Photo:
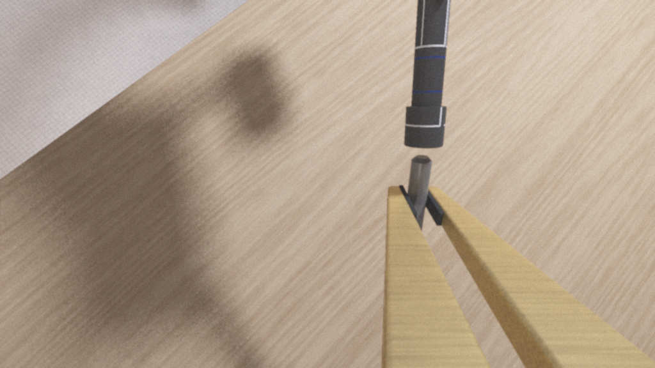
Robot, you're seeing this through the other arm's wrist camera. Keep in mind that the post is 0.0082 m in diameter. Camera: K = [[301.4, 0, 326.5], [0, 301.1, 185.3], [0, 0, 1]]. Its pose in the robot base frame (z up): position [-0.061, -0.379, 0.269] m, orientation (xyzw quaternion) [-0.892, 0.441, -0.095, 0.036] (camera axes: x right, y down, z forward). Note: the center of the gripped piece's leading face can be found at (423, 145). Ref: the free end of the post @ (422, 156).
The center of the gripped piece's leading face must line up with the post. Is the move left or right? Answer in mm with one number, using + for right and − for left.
0.2

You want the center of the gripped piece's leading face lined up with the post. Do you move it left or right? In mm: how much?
0.2 mm right
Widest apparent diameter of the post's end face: 13 px
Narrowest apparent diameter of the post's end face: 4 px
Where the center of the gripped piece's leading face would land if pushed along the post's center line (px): (421, 156)
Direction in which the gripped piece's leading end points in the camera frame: [0.02, 0.96, 0.29]
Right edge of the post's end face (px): (428, 157)

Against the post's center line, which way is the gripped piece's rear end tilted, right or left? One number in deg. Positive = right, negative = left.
-3

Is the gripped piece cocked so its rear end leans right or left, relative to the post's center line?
Left

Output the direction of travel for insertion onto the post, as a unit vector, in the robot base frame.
[-0.63, -0.56, -0.53]
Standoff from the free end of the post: 4.7 mm

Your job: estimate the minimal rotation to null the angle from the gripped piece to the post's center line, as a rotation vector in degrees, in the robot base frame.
[5, -6, 0]
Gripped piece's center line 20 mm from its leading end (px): (427, 92)
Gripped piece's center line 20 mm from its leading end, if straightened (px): (430, 93)

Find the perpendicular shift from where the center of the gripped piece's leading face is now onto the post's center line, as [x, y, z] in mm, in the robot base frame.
[0.1, -0.2, 0.1]

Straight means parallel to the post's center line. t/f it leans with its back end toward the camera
false

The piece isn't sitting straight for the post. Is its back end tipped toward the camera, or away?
Away
